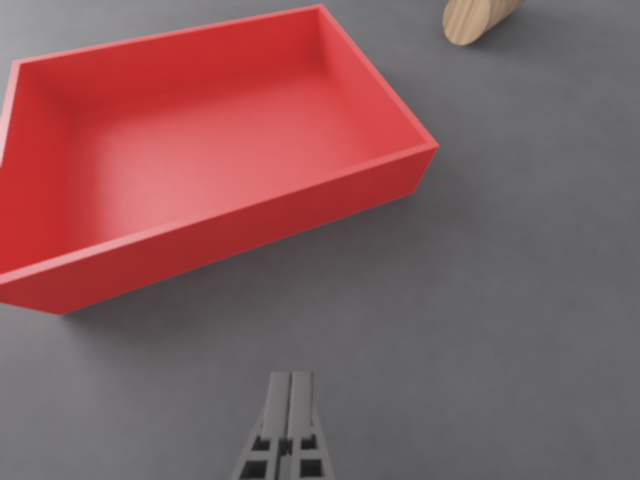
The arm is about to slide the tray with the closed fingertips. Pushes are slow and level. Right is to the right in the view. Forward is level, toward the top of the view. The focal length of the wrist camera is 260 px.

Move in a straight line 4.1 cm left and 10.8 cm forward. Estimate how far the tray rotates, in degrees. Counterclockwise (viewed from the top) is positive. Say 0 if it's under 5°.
0

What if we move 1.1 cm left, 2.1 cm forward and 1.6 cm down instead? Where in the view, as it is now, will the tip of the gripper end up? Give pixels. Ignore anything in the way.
(273, 325)

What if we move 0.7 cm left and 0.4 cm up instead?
(270, 379)

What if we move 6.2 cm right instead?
(463, 379)

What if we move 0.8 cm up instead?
(290, 380)

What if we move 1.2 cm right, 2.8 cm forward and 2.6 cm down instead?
(324, 313)

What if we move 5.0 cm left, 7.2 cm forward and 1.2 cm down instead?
(205, 223)
